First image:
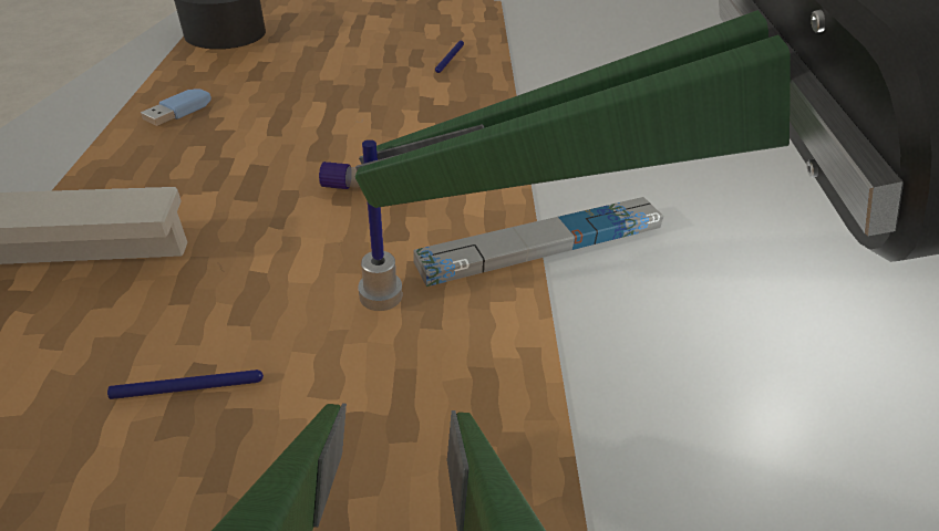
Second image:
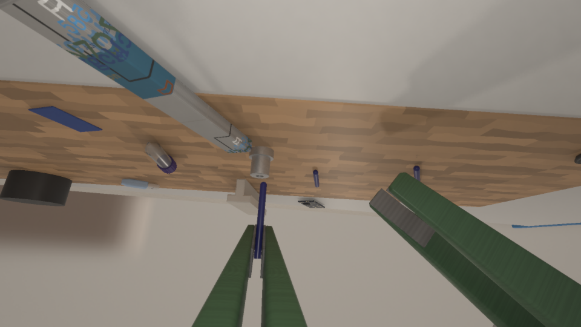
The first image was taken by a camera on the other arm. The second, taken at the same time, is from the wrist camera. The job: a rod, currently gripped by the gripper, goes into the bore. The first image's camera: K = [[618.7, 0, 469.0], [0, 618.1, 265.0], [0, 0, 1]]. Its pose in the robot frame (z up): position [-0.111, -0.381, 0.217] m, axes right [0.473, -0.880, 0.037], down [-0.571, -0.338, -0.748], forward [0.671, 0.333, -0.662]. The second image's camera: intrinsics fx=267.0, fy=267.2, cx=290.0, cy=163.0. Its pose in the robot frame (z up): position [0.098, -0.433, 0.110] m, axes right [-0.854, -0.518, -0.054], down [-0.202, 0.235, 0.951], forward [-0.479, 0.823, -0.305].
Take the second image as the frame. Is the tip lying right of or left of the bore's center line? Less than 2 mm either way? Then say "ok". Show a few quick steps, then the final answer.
Tip at [263, 181], bore at [259, 176]
Gap along the axis ≈ 3.8 mm
Pushed straight in, it lands at [264, 176]
Its miss has a component of 4.7 px right
Scale that way ≈ 1.51 px/mm
Offset = 4.7 / 1.51 = 3.1 mm
Answer: Right
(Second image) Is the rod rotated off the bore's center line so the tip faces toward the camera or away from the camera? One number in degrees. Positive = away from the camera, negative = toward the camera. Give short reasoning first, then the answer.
If it were straight, the rod would be seen about 77° from end-on
It's seen about 76° from end-on
Its tail end leans 77 - 76 = 1° toward the camera, so its tip points away from the camera
Answer: 1
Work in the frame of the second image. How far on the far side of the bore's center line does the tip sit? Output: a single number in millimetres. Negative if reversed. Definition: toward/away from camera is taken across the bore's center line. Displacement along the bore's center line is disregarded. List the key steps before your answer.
The second image: tip at [263, 181], bore at [259, 176]
The first image: tip at [378, 258], bore at [378, 260]
Let g be the gap along the axis, d the offset away from the second image's camera, and s the offset to the right in the second image
s ≈ 3.2 mm
In the second image it looks 3.5 mm out along the axis: 0.97 g + 0.25 d = 3.5
In the first image it looks 0.1 mm across the axis (right is positive): -0.97 d - 0.23 s = 0.1
Solving: g = 3.8 mm, d = -0.9 mm
Answer: -0.9
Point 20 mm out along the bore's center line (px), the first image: [374, 217]
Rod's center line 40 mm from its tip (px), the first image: [370, 165]
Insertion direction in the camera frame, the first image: [-0.04, 0.75, 0.66]
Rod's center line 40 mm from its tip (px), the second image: [258, 244]
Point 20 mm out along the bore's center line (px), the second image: [256, 206]
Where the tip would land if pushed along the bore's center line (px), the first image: [378, 266]
